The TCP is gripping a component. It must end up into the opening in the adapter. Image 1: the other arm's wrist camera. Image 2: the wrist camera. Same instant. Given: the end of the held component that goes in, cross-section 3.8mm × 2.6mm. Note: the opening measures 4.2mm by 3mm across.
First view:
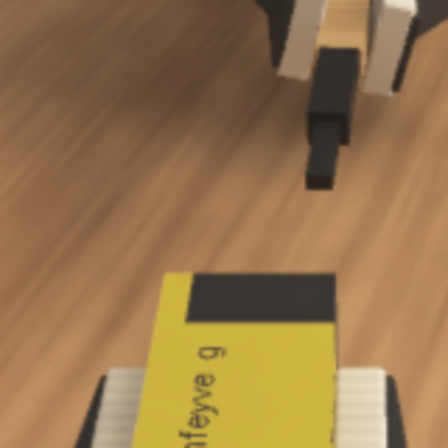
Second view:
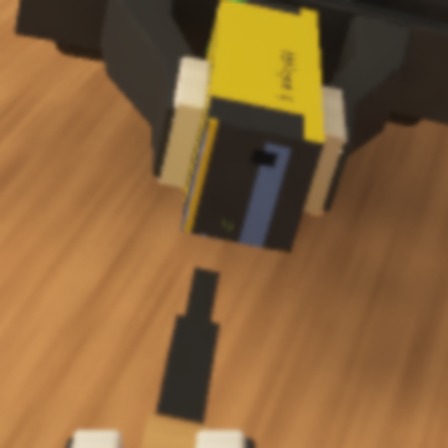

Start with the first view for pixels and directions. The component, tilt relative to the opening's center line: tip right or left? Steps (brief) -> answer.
Tip at x=319, y=182
50 mm back along its center line: x=346, y=19
If it were straight, that would be at x=328, y=16
The difference has a component of 17.8 px right
At about 5.86 px/mm, that's 17.8 / 5.86 = 3.0 mm
Its rear end leans asin(3.0 / 50) = 3° that way, so its tip points left
Answer: Left

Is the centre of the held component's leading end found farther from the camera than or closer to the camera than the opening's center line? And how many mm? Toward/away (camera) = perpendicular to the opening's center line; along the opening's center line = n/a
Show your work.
The first view: tip at x=319, y=182, opening at x=246, y=305
The second view: tip at x=205, y=276, opening at x=264, y=158
Let g be the gap along the axis, d the offset away from the first view's camera, and s the offset to the right in the first view
s ≈ 7.9 mm
In the first view it looks 17.9 mm out along the axis: 0.65 g - 0.76 d + 0.03 s = 17.9
In the second view it looks 17.6 mm out along the axis: 0.5 g + 0.86 d - 0.09 s = 17.6
Solving: g = 31.0 mm, d = 3.3 mm
Answer: 3.3 mm farther

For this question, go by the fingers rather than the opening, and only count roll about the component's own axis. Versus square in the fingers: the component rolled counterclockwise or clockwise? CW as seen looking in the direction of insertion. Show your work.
Across its tip, its midline runs from x=305, y=182 to x=332, y=183
Square in the fingers, that would run from x=305, y=179 to x=332, y=186
So it's rolled about 13° clockwise
Answer: Clockwise

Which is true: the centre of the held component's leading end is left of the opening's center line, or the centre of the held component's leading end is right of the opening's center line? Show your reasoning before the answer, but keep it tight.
Tip at x=319, y=182, opening at x=246, y=305
Gap along the axis ≈ 31.0 mm
Pushed straight in, it lands at x=311, y=331
Its miss has a component of 66.8 px right
Scale that way ≈ 8.45 px/mm
Offset = 66.8 / 8.45 = 7.9 mm
Answer: Right
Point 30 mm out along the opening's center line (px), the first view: x=263, y=162
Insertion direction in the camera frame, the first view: [0.00, 0.66, -0.75]
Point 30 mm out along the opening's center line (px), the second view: x=261, y=259
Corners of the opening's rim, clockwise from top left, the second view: x=253, y=148, x=278, y=153, x=274, y=168, x=249, y=163
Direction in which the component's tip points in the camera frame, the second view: [0.06, -0.66, 0.75]
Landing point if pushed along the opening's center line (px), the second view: x=214, y=169

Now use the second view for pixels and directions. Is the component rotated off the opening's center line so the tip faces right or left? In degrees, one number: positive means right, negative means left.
3

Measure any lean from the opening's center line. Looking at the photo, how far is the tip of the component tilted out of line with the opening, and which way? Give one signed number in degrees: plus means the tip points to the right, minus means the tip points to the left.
3°
